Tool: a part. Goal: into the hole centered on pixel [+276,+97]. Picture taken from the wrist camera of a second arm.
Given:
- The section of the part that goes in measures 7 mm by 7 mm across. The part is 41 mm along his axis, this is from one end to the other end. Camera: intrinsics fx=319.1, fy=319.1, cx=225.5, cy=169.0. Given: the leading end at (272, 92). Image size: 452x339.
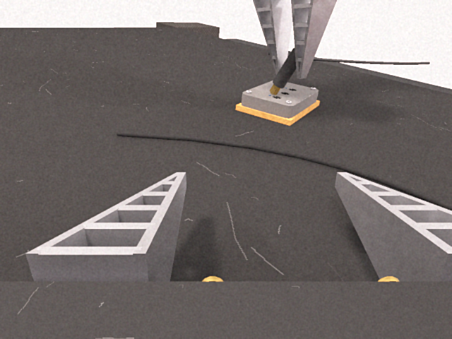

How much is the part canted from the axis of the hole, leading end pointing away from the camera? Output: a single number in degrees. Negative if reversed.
10

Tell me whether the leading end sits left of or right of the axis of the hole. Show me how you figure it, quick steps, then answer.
Leading end at (272, 92), hole at (276, 97)
Gap along the axis ≈ 1.5 mm
Pushed straight in, it lands at (272, 94)
Its miss has a component of 4.5 px left
Scale that way ≈ 1.14 px/mm
Offset = 4.5 / 1.14 = 3.9 mm
=> Left

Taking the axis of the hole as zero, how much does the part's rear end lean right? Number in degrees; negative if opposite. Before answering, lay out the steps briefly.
Leading end at (272, 92)
30 mm back along its center line: (291, 63)
If it were straight, that would be at (278, 57)
The difference has a component of 13.6 px right
At about 1.21 px/mm, that's 13.6 / 1.21 = 11.2 mm
Its rear end leans asin(11.2 / 30) = 22° that way, so its leading end points left
=> 22
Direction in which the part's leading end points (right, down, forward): [-0.42, 0.66, 0.63]
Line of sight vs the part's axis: 67 deg
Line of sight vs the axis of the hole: 74 deg
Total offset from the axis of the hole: 8.2 mm
